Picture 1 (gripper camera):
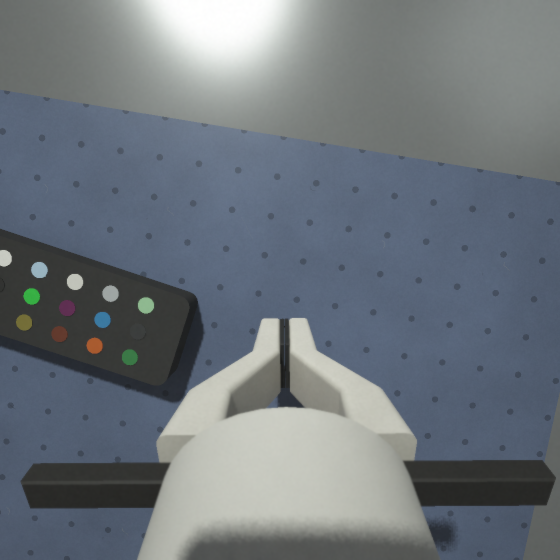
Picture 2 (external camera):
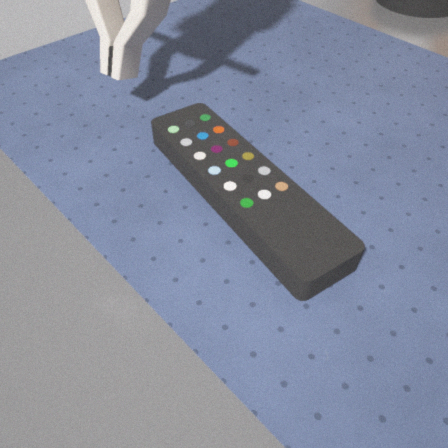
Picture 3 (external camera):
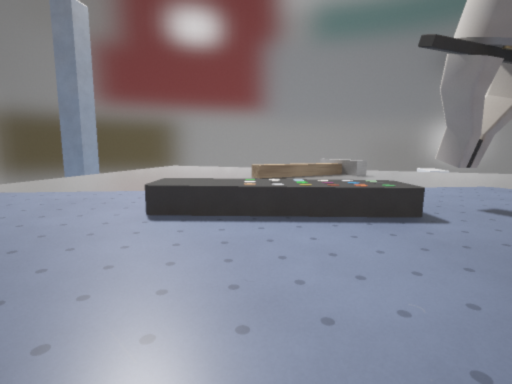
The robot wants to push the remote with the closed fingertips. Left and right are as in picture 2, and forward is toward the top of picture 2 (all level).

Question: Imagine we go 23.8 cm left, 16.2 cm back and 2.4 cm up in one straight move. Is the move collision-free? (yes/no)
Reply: yes
